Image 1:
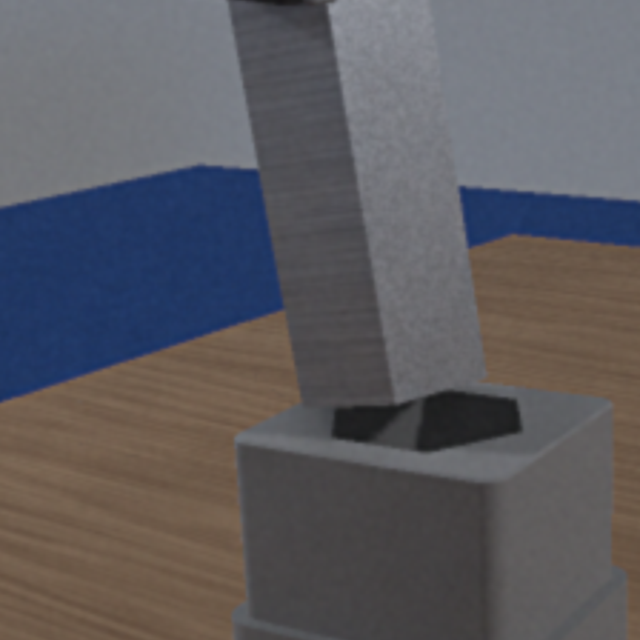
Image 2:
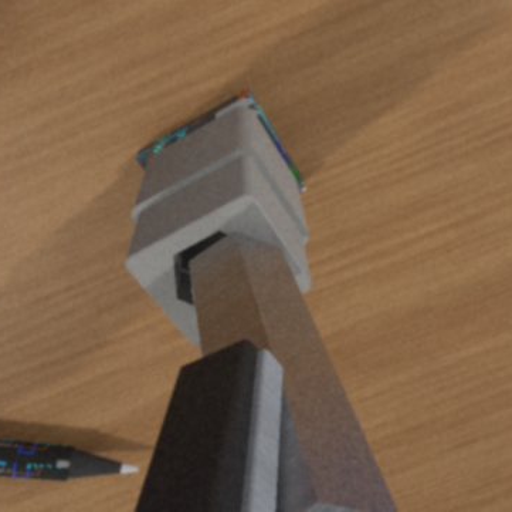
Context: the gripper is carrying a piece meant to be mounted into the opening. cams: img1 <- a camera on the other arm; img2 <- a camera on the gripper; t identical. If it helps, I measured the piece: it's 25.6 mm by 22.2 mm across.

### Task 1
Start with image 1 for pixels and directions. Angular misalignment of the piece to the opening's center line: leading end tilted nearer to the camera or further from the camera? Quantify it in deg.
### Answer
5° nearer
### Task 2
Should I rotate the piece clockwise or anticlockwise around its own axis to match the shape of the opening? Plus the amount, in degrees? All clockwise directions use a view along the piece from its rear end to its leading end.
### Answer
2° clockwise
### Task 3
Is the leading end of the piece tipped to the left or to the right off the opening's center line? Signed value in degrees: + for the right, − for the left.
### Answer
7
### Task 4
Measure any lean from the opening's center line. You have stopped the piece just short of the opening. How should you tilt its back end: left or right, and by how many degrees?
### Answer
Right, 7°
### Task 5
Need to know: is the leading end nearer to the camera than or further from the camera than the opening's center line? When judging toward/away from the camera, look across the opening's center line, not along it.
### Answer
Further
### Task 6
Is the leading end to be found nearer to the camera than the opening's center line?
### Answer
No
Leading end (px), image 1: (394, 382)
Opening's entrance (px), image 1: (426, 418)
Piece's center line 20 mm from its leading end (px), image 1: (366, 220)
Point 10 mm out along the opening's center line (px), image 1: (423, 338)
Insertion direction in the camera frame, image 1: [0.05, 0.94, 0.34]
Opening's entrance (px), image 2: (220, 275)
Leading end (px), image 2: (237, 277)
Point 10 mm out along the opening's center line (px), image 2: (220, 300)
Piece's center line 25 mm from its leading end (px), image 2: (255, 342)
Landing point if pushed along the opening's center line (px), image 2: (237, 268)
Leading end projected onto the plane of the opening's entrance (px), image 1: (395, 412)
